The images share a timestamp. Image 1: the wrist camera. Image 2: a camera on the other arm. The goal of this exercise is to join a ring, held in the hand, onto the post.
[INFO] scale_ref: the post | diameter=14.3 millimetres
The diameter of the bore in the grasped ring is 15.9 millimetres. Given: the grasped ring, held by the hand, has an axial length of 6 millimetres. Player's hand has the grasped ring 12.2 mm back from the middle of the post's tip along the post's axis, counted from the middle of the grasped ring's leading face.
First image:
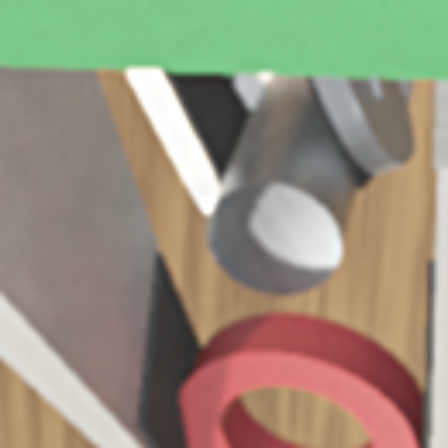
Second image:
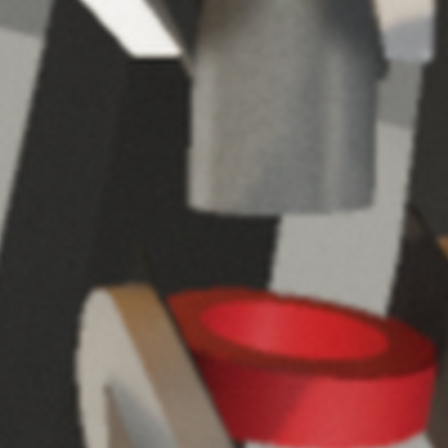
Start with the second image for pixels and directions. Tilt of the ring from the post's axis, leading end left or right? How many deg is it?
8° right
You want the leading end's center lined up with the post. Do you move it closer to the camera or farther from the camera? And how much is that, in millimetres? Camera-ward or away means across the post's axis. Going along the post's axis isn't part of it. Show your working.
The second image: leading end at (294, 329), post at (282, 202)
The first image: leading end at (313, 398), post at (273, 241)
Let g be the gap along the axis, d the offset away from the second image's camera, and s the offset to the right in the second image
s ≈ 1.3 mm
In the second image it looks 10.5 mm out along the axis: 0.99 g - 0.13 d = 10.5
In the first image it looks 14.0 mm out along the axis: 0.59 g + 0.61 d - 0.53 s = 14.0
Solving: g = 12.2 mm, d = 12.3 mm
Final answer: 12.3 mm closer
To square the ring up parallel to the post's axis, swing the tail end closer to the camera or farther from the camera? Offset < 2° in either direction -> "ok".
Closer
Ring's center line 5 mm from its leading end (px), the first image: (299, 434)
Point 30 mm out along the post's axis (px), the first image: (207, 434)
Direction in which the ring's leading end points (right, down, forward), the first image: [0.17, -0.68, 0.71]
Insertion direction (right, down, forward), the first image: [0.06, -0.61, 0.79]
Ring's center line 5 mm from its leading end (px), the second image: (284, 388)
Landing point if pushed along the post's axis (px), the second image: (299, 183)
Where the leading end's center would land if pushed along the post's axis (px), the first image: (331, 326)
